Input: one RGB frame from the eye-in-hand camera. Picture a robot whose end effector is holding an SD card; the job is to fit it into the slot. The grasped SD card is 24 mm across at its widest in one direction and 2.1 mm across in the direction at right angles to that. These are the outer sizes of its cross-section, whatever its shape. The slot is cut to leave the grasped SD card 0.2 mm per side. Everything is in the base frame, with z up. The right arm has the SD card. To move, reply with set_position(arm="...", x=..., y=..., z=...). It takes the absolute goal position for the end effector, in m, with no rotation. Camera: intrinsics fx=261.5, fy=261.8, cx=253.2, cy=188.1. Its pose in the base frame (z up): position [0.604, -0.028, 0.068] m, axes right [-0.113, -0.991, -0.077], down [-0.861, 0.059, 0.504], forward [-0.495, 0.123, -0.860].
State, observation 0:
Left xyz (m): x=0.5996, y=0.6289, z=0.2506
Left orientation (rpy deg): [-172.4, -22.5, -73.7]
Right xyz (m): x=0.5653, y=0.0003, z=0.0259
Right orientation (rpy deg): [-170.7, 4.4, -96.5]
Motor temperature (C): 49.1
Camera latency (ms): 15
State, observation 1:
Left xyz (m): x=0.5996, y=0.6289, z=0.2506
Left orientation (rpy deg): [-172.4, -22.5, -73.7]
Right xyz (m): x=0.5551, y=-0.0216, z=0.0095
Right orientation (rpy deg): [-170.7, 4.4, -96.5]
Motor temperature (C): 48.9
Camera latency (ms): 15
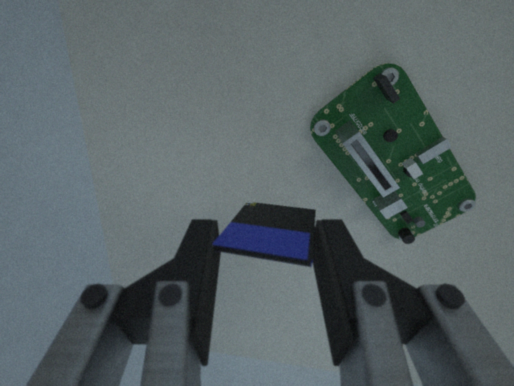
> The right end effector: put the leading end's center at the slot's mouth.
set_position(arm="right", x=0.5623, y=-0.0553, z=-0.0034)
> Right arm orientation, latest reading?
[-170.7, 4.4, -96.5]
